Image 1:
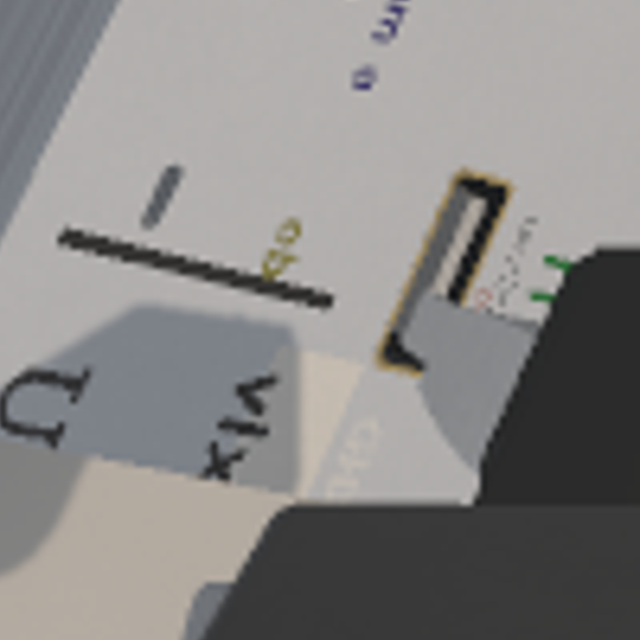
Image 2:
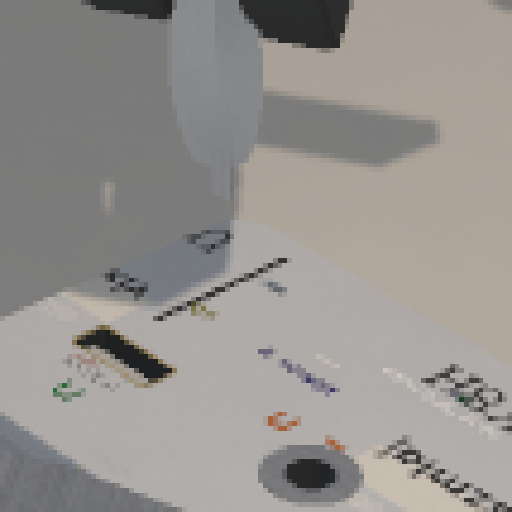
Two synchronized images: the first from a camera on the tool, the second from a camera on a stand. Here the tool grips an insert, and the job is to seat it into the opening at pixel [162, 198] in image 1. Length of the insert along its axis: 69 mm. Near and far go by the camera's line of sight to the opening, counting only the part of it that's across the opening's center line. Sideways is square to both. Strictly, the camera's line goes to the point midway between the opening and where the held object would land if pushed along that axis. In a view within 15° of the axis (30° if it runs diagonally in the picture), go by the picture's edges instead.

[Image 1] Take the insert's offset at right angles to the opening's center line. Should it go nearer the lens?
Yes
